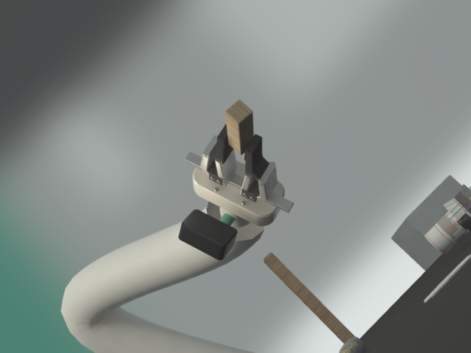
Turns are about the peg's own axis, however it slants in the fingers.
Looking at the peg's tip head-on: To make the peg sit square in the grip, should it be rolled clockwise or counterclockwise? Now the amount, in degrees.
17.7° counterclockwise
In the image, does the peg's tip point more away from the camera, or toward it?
Toward
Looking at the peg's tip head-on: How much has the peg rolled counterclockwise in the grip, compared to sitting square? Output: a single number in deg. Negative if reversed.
-17.7
